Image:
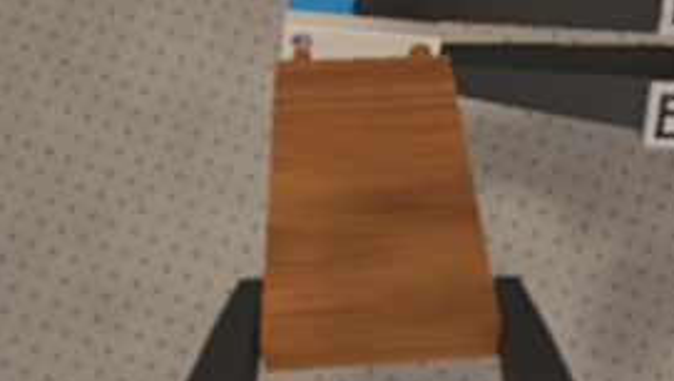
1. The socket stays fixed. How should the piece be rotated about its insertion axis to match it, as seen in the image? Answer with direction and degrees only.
clockwise 5.9 degrees

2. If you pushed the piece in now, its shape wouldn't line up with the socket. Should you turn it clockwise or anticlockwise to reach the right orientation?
Turn it clockwise.

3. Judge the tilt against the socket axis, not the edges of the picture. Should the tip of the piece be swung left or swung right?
It should be swung right.

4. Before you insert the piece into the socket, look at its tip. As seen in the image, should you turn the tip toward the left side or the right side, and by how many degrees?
The right side, 3.8 degrees

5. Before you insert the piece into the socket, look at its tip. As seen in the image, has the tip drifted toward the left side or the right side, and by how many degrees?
The left side, 3.8 degrees

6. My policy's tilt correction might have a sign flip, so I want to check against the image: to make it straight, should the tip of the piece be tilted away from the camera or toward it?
The tip should be tilted away from the camera.
